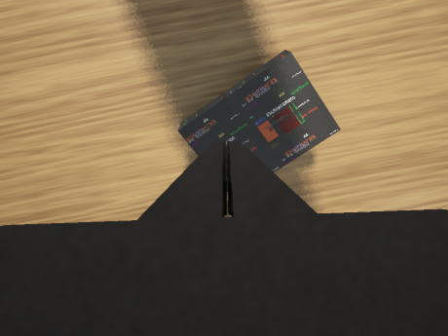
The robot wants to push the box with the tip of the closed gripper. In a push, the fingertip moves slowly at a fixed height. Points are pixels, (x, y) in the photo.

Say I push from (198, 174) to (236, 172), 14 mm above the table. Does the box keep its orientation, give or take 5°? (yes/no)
no
